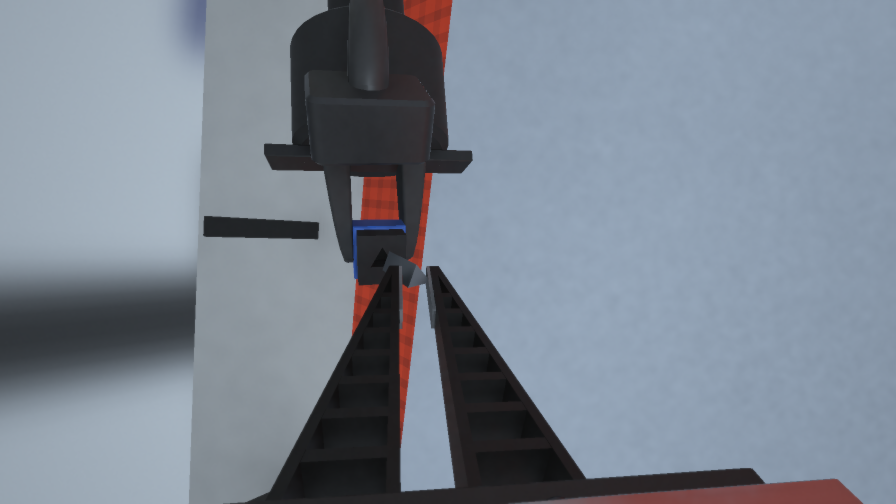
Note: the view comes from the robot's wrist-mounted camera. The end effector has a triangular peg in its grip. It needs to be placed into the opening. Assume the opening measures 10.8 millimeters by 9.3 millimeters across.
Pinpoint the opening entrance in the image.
(382, 260)

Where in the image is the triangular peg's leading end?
(391, 262)

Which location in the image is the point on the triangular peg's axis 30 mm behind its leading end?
(413, 275)

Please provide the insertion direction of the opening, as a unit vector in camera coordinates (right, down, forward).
[-0.26, -0.29, 0.92]

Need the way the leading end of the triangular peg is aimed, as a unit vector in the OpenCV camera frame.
[-0.40, -0.13, 0.91]

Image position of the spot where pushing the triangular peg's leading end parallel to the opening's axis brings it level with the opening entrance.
(388, 256)

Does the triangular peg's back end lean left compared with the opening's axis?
No

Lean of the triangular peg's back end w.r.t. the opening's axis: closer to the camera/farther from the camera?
Closer

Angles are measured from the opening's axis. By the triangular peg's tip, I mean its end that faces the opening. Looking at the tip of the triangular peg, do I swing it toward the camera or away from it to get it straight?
Toward

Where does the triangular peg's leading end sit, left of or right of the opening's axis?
Right

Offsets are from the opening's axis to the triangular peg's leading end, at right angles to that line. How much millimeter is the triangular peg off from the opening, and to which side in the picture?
3.3 mm to the right

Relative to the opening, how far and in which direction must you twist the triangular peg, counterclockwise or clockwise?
Twist it 8° clockwise.
